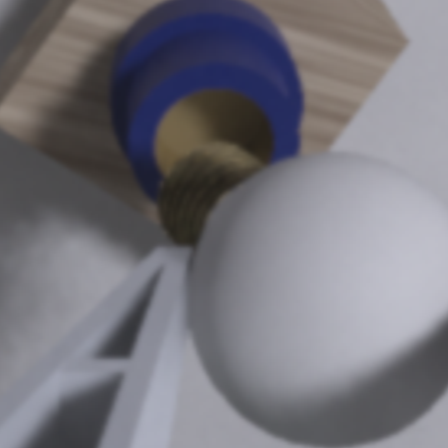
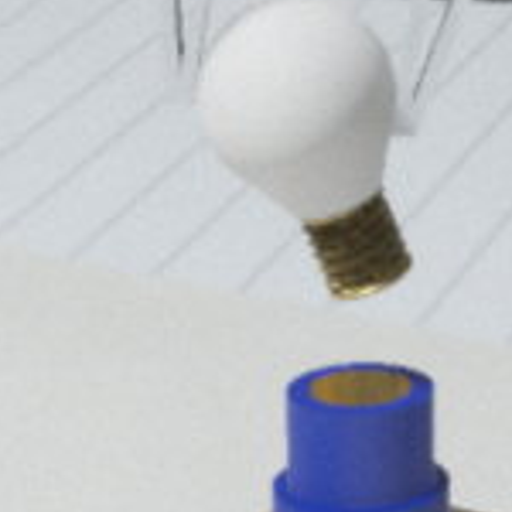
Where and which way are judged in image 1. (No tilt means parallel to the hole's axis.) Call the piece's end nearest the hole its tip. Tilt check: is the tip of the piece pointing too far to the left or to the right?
left

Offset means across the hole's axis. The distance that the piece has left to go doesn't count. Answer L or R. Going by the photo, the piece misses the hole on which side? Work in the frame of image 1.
L
